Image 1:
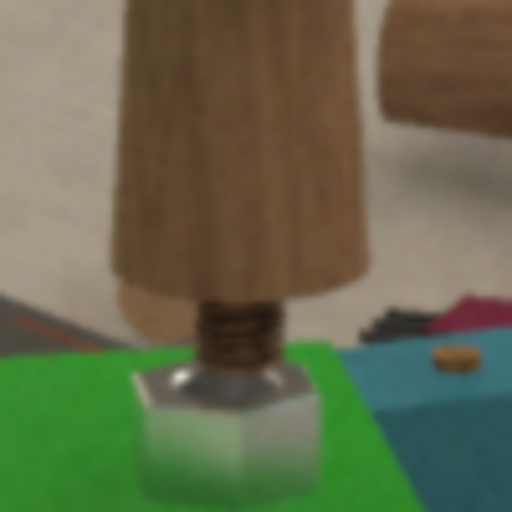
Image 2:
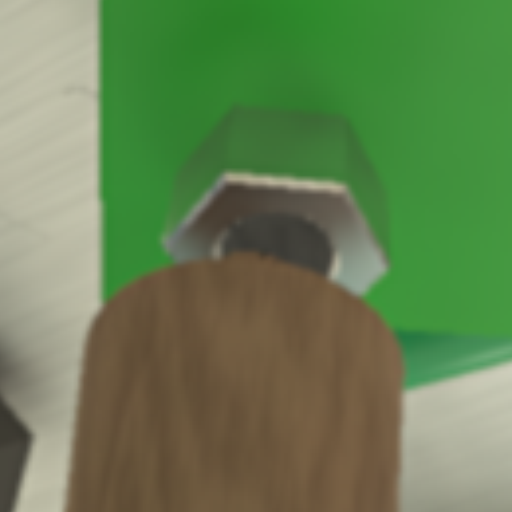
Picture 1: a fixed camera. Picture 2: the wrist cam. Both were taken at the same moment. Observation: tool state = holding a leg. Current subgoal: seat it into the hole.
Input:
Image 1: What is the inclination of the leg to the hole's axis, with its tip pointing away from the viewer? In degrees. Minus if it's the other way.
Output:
0
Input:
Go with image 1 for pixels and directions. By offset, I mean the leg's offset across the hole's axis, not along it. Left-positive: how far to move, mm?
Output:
1.5 mm
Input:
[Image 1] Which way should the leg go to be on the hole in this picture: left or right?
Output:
left
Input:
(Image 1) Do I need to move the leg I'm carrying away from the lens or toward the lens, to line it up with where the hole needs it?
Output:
I need to move it away from the lens.
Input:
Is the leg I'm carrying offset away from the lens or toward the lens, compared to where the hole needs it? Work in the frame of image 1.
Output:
It's offset toward the lens.
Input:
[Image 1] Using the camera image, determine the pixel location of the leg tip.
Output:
(240,362)
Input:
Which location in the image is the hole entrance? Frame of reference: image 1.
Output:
(226,382)
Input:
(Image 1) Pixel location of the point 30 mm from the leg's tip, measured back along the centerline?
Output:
(240,92)
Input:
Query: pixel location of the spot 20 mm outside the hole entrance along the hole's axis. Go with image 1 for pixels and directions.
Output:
(226,204)
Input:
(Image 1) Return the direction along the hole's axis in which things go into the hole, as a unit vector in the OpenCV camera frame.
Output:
[-0.02, 0.98, 0.21]
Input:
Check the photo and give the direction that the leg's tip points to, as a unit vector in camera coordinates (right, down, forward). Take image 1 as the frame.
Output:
[-0.02, 0.98, 0.22]
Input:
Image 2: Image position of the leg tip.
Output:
(250,288)
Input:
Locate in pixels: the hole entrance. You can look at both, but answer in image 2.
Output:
(276,259)
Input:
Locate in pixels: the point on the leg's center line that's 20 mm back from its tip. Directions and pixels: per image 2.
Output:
(236,457)
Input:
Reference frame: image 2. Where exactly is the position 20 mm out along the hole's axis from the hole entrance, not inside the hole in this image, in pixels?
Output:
(266,423)
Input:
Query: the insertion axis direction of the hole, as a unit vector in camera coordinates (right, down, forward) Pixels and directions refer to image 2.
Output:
[-0.03, -0.58, 0.82]
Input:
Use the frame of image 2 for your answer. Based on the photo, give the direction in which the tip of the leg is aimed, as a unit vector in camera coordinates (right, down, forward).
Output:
[-0.02, -0.58, 0.82]
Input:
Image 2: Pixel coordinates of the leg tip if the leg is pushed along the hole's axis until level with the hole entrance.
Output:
(252,266)
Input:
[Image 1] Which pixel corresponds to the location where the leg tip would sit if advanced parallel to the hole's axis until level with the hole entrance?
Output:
(240,388)
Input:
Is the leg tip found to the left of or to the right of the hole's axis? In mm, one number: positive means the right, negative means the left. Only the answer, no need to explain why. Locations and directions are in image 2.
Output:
-2.2
